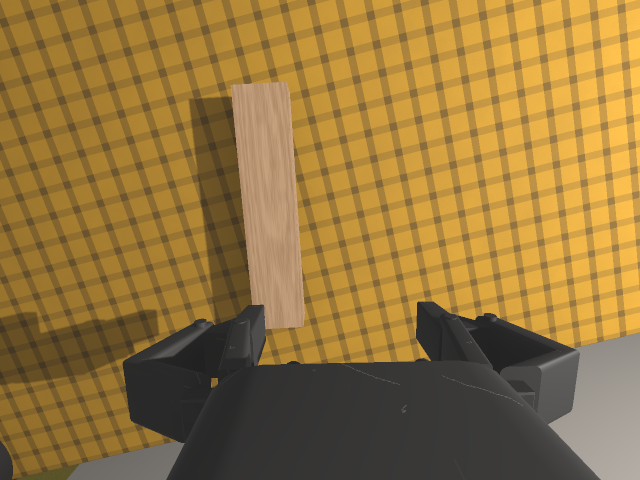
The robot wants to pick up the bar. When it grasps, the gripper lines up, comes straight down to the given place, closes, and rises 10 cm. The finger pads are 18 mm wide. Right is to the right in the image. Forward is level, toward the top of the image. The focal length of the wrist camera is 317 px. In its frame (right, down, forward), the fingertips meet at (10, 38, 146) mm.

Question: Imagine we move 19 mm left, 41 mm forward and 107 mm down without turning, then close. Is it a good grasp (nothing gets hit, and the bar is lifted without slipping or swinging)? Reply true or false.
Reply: false

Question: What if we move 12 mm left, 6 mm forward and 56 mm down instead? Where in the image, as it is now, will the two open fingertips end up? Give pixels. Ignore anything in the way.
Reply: (259, 276) and (370, 274)

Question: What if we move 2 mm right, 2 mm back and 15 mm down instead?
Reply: (274, 313) and (412, 311)

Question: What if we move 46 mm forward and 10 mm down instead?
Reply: (265, 222) and (415, 219)

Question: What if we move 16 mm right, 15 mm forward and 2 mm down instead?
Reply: (300, 291) and (452, 288)
